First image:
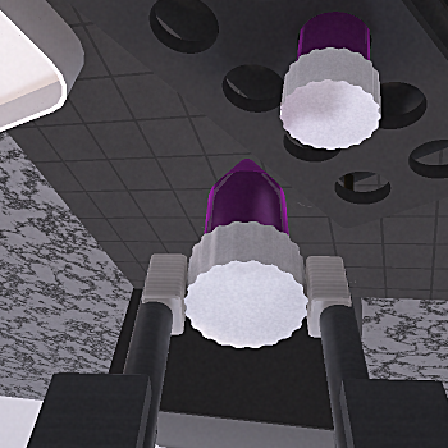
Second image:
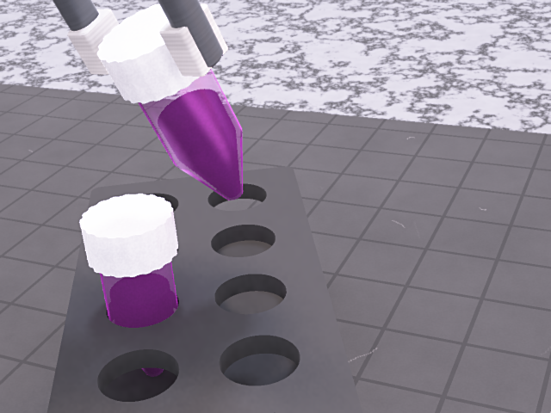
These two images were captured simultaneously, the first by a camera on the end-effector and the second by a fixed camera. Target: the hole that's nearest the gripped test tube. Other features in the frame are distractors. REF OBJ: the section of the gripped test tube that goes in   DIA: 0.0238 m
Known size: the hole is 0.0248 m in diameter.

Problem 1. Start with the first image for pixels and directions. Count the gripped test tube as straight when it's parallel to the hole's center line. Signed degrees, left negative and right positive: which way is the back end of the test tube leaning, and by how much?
+5°

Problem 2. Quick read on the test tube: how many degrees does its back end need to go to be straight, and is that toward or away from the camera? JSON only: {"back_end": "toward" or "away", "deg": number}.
{"back_end": "away", "deg": 20}

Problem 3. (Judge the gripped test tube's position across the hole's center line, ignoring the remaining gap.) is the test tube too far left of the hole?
no

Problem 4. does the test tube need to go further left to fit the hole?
yes
